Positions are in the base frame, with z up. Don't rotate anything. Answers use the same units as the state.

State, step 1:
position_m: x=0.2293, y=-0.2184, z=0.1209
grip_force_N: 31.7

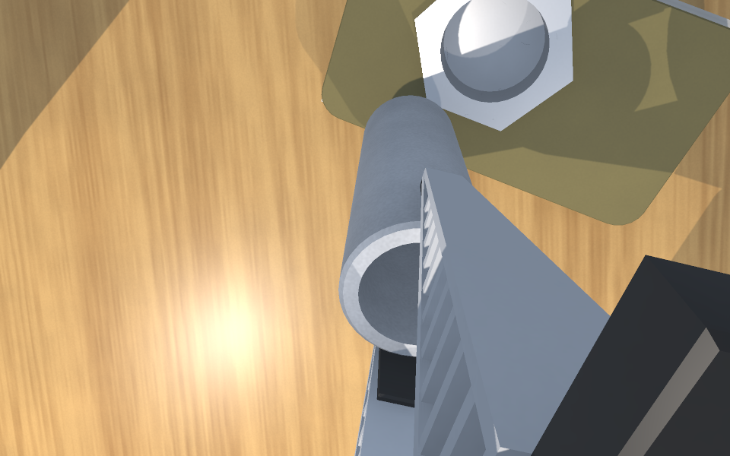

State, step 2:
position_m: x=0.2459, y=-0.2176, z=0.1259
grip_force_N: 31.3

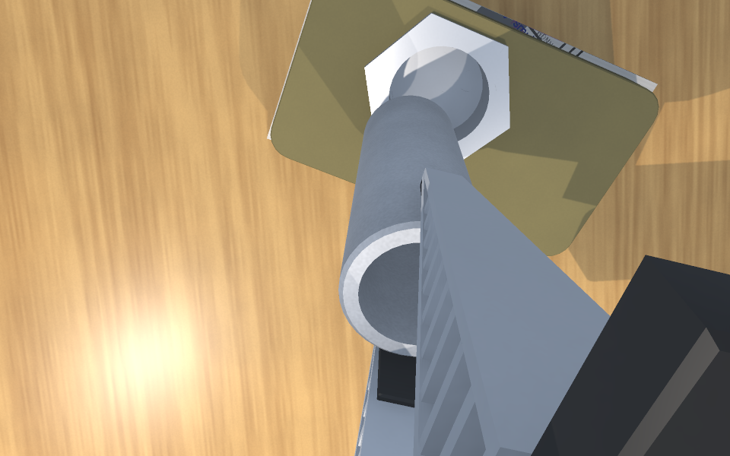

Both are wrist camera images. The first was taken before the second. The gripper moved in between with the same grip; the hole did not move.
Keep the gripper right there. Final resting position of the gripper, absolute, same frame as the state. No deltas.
x=0.2459, y=-0.2176, z=0.1259
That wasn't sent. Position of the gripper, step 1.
x=0.2293, y=-0.2184, z=0.1209
